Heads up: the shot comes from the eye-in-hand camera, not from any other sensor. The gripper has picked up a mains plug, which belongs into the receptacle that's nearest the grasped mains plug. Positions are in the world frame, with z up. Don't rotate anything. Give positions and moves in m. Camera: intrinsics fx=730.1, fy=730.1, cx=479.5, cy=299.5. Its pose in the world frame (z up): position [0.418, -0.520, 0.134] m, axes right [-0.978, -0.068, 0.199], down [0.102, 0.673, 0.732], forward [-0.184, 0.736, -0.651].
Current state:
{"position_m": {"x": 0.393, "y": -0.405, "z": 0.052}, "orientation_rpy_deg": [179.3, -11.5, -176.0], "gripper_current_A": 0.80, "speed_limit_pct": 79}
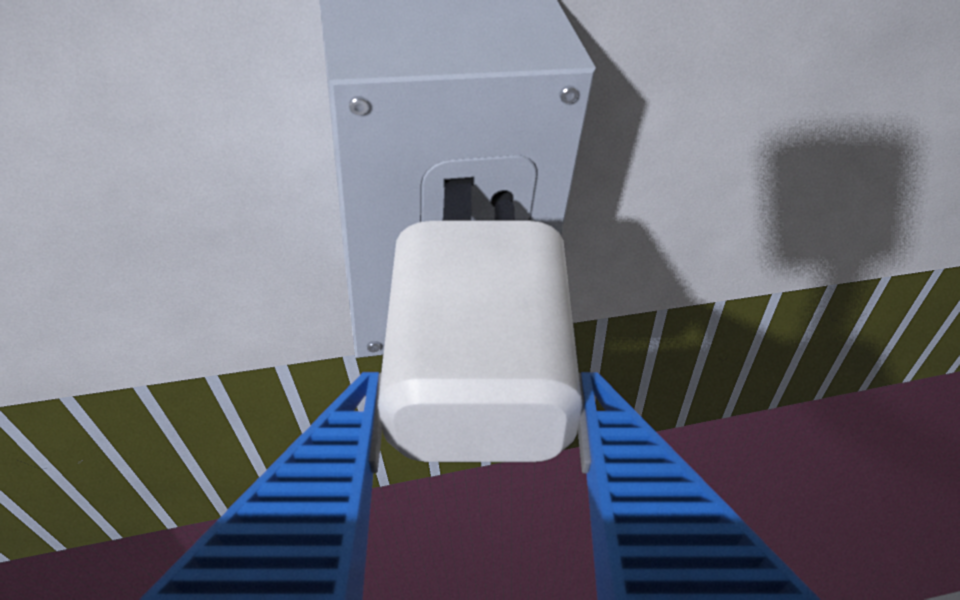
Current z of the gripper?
0.052
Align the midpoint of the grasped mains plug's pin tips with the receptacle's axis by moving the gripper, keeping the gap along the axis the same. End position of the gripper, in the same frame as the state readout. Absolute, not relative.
{"x": 0.393, "y": -0.405, "z": 0.052}
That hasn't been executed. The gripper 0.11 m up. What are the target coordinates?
{"x": 0.393, "y": -0.405, "z": 0.162}
